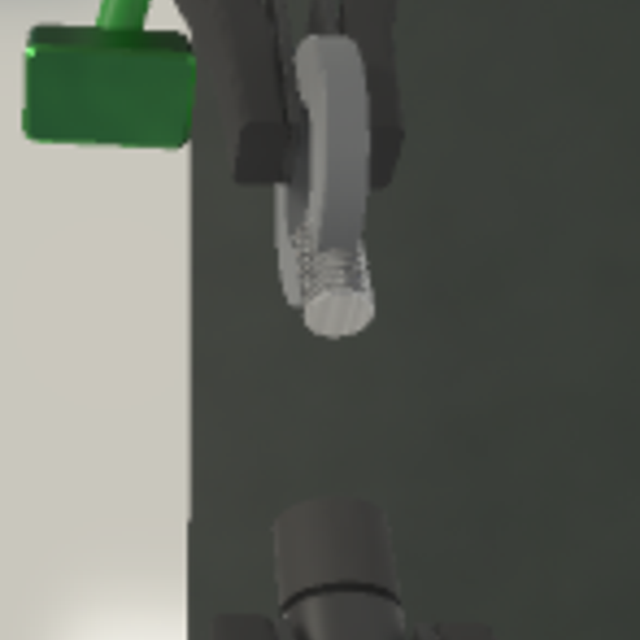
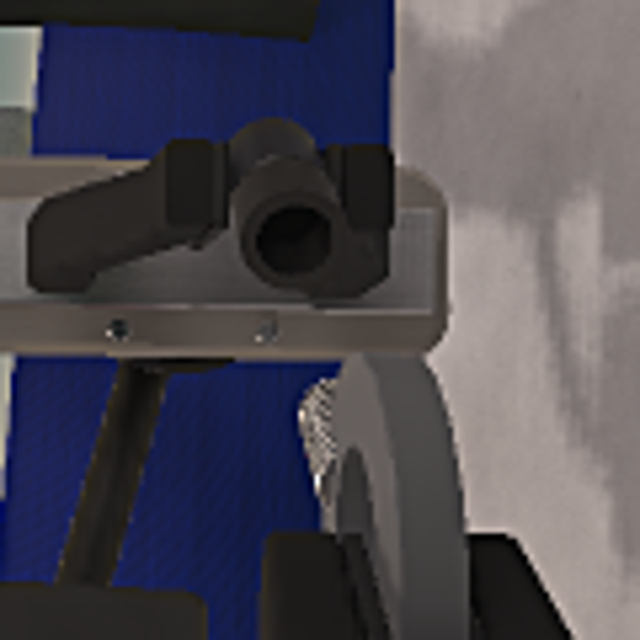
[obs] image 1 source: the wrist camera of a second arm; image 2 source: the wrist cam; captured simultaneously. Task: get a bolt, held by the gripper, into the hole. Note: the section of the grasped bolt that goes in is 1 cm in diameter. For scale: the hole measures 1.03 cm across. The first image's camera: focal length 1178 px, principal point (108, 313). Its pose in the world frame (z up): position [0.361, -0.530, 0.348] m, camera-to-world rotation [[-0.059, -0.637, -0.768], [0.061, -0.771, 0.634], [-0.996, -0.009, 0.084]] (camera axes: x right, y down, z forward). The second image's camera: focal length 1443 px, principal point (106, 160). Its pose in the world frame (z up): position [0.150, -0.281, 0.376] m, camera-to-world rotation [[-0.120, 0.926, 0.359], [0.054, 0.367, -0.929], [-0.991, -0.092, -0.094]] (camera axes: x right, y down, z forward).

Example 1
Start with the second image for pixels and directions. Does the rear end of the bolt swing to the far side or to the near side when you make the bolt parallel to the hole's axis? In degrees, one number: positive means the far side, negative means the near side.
1
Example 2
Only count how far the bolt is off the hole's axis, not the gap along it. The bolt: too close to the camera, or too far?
Too far
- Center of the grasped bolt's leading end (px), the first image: (339, 315)
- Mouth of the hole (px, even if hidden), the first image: (330, 525)
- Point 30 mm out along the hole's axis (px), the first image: (307, 342)
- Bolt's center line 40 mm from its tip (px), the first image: (309, 124)
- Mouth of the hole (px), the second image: (295, 241)
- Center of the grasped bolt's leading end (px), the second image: (339, 412)
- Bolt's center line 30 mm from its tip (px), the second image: (387, 570)
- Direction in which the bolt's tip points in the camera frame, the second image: [0.00, -0.35, 0.94]
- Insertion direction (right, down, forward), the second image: [-0.01, -0.36, 0.93]
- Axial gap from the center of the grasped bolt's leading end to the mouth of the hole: 27.3 mm
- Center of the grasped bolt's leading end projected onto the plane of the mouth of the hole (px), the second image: (308, 306)
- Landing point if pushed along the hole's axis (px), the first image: (364, 487)
